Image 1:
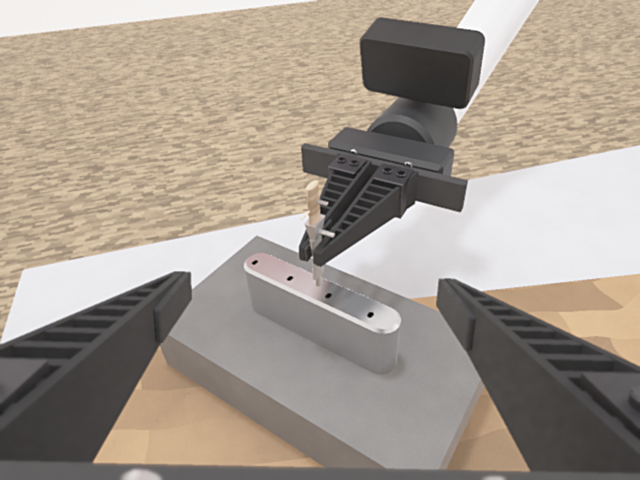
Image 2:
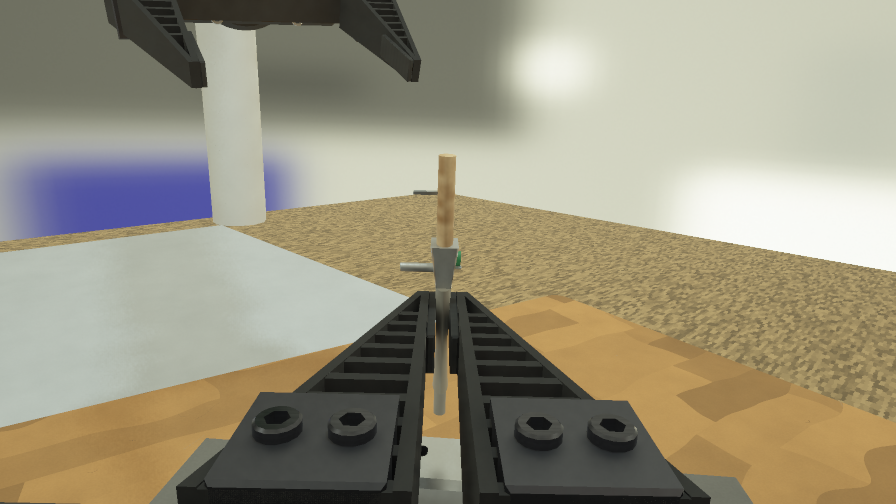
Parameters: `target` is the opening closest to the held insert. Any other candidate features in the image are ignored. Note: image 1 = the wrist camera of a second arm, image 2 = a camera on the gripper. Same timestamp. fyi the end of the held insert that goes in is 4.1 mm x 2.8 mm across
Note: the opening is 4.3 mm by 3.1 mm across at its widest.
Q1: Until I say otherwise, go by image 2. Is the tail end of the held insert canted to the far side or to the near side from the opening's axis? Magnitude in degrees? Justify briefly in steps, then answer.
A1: If it were straight, the held insert would be seen about 59° from end-on
It's seen about 59° from end-on
Its tail end leans 59 - 59 = 0°
=> 0°
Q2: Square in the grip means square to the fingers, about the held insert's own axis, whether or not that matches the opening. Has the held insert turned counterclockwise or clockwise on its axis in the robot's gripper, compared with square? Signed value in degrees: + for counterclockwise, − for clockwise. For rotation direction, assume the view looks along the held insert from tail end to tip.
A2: 0
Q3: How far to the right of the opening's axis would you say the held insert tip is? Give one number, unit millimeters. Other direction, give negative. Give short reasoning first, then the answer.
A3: Tip at (439, 411), opening at (421, 450)
Gap along the axis ≈ 9.2 mm
Pushed straight in, it lands at (438, 444)
Its miss has a component of 16.7 px right
Scale that way ≈ 4.17 px/mm
Offset = 16.7 / 4.17 = 4.0 mm
=> +4.0
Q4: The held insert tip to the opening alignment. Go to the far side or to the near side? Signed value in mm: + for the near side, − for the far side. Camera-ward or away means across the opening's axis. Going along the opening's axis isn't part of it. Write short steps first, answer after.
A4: Image 2: tip at (439, 411), opening at (421, 450)
Image 1: tip at (318, 283), opening at (328, 295)
Let g be the gap along the axis, d the offset away from image 2's camera, and s the offset to the right in image 2
s ≈ 4.0 mm
In image 2 it looks 8.9 mm out along the axis: 0.82 g + 0.57 d - 0.01 s = 8.9
In image 1 it looks 6.3 mm out along the axis: 0.69 g - 0.62 d + 0.36 s = 6.3
Solving: g = 9.2 mm, d = 2.4 mm
=> +2.4
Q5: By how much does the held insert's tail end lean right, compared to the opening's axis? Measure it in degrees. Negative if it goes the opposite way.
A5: 0
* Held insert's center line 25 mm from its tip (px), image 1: (316, 246)
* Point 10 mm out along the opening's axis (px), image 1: (327, 282)
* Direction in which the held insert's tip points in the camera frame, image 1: [0.04, 0.77, 0.63]
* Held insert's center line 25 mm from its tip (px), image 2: (442, 312)
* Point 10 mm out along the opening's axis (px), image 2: (422, 413)
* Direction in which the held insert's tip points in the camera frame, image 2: [-0.03, 0.97, 0.25]
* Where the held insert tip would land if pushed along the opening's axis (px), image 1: (319, 296)
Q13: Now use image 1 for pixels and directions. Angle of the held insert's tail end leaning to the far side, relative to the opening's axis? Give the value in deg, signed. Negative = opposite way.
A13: 0
